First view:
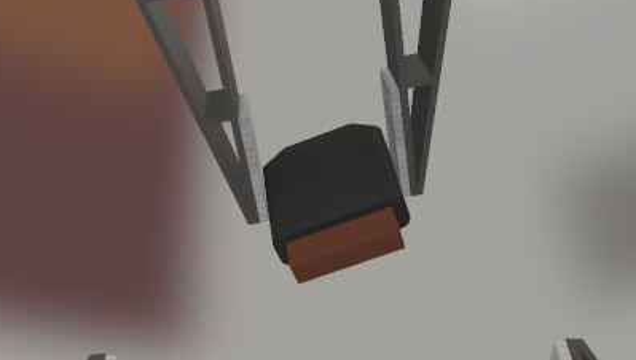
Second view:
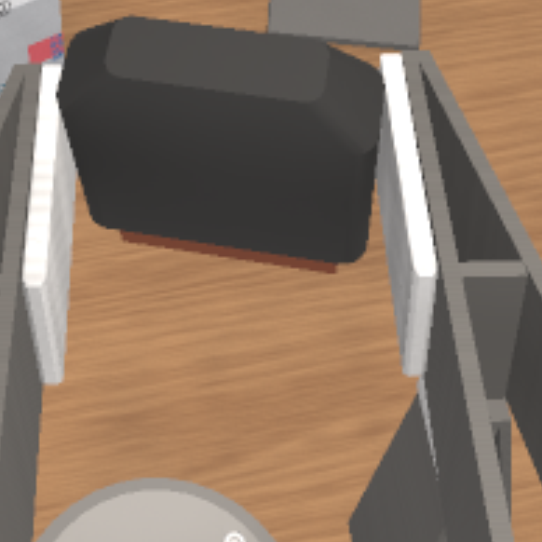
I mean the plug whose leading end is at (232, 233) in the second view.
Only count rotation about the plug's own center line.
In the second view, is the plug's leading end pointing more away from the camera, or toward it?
Away
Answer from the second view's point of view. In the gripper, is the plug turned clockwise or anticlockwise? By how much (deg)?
Clockwise, 11.4°
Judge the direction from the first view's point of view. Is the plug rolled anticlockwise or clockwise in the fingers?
Anticlockwise
